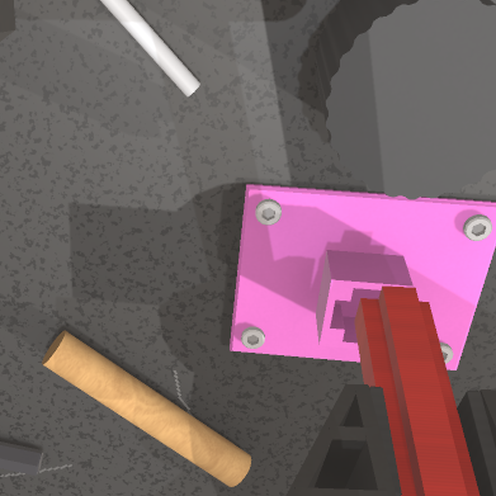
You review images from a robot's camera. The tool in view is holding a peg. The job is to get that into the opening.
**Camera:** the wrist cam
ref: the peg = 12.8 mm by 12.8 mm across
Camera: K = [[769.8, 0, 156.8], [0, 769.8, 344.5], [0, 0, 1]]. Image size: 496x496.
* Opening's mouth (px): (364, 317)
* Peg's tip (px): (390, 309)
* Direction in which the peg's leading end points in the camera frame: [0.07, -0.71, 0.70]
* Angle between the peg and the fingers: 6°
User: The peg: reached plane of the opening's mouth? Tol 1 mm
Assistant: No
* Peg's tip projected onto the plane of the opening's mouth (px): (378, 265)
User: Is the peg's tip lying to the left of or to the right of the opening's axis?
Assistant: Right
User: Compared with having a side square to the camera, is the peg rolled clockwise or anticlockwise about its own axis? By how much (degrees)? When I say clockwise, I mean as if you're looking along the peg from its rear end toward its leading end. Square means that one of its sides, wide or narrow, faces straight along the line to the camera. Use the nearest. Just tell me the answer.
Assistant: Clockwise, 21°
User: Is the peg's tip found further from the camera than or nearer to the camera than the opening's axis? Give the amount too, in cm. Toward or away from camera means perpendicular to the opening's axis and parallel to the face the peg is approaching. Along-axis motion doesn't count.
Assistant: Nearer, 1.18 cm
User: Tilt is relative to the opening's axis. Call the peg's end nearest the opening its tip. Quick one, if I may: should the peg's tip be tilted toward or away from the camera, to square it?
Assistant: Away
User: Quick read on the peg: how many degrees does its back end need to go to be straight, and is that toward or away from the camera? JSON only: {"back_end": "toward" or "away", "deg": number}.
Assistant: {"back_end": "toward", "deg": 11}
